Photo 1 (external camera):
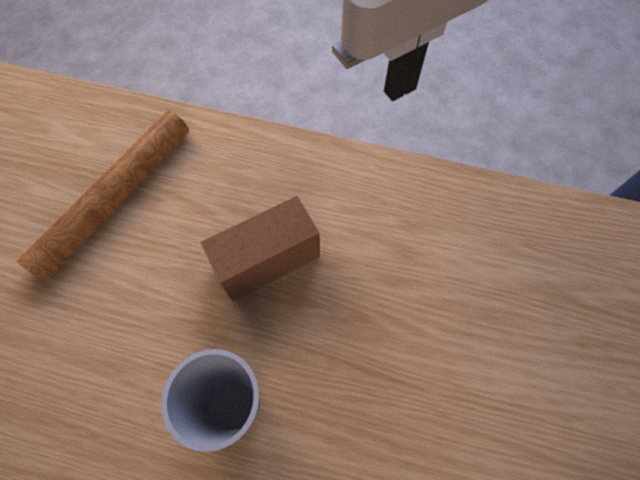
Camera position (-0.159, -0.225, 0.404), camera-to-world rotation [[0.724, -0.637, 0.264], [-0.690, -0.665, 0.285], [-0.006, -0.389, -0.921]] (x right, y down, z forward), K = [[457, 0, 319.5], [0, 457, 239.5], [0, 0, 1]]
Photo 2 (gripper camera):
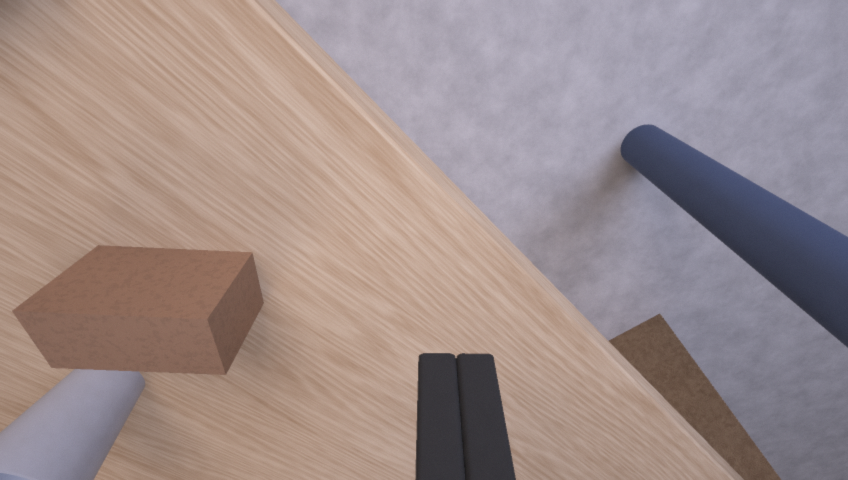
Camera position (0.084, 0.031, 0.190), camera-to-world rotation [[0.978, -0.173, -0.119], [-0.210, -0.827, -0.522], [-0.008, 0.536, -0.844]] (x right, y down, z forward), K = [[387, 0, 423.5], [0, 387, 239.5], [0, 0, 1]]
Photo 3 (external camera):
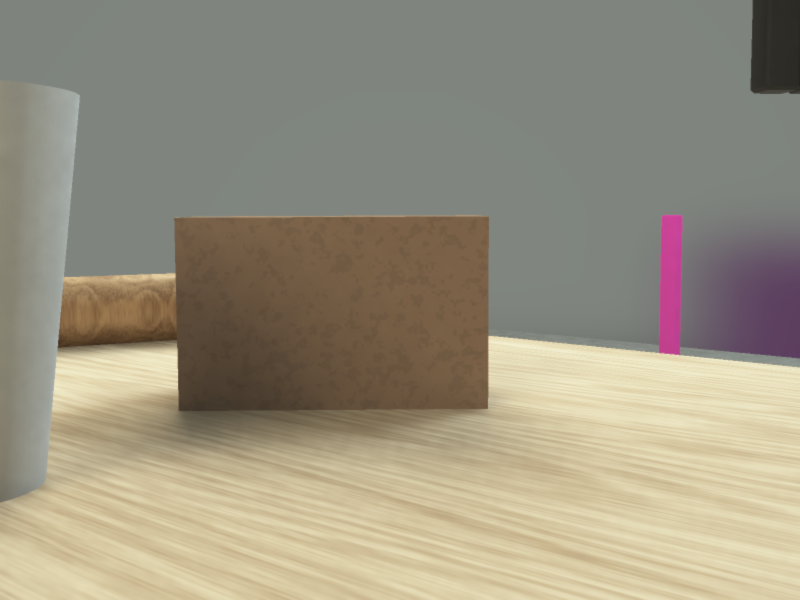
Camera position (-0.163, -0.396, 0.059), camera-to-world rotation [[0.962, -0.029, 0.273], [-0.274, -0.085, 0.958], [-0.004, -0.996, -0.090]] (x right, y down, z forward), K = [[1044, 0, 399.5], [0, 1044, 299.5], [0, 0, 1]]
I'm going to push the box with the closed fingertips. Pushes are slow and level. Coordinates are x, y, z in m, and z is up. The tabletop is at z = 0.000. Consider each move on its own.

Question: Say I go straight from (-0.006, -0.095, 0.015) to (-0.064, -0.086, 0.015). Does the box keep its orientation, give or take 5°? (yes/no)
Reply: yes

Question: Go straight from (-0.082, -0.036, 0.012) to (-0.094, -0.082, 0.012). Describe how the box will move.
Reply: It slides along with almost no turn.

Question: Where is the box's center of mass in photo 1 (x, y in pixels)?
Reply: (264, 250)

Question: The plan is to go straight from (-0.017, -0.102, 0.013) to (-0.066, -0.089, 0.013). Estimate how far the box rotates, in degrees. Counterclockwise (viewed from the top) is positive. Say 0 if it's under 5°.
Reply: 0

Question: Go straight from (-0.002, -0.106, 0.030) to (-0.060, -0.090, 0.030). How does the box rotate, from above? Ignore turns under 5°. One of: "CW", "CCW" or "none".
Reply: none

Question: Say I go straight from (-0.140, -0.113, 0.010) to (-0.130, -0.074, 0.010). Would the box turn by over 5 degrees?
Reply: Yes.

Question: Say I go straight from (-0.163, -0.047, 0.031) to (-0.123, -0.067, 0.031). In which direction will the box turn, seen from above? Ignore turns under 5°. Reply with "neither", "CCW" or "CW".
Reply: neither
